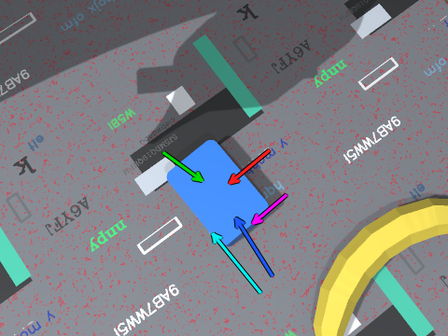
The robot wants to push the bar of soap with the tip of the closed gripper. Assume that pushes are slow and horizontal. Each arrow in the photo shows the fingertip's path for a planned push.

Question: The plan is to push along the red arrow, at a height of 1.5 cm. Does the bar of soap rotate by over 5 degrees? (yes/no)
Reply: no
